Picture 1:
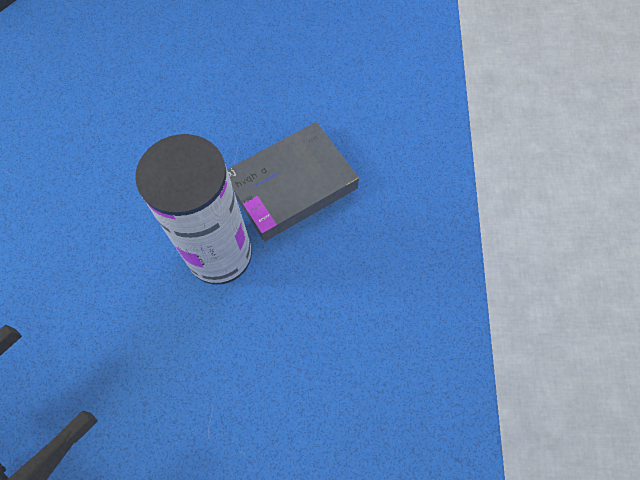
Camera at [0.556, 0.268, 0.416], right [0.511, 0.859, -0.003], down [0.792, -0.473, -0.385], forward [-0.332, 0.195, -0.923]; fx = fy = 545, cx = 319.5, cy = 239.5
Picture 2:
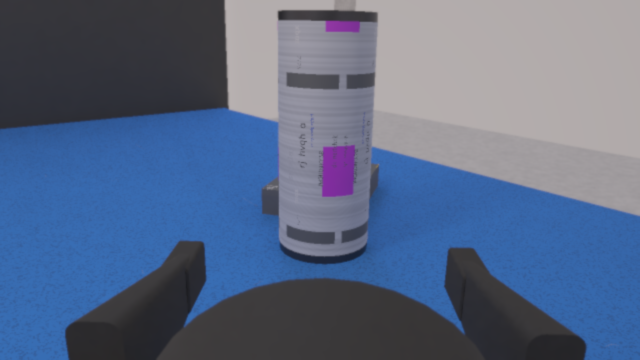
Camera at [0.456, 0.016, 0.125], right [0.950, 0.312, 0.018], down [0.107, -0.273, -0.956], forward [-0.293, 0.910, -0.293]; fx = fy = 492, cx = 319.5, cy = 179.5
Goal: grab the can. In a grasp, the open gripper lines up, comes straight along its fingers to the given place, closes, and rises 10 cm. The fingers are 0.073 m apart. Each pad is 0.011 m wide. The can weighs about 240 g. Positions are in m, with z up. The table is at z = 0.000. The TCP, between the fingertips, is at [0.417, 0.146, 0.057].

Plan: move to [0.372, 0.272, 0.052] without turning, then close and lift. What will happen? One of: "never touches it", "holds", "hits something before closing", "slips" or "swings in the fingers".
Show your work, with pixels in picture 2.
Open fingertips: [252, 162] and [381, 165]
Their height above the table: 0.052 m
Way in: clear.
The fingers overlap it by 0.021 m from their tips.
Width at the pads: 0.051 m
Once gripped, the pads press on it about 15° from head-on.
Weight: about 240 g
Center of mass: [325, 136]
The pads can hold that.
Answer: holds

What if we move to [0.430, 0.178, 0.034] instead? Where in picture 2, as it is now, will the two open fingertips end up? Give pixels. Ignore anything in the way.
[285, 287] and [483, 292]

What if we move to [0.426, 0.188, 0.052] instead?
[285, 228] and [477, 233]

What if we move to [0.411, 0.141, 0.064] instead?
[177, 244] and [425, 251]

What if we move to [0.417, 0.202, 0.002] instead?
[279, 320] and [446, 325]
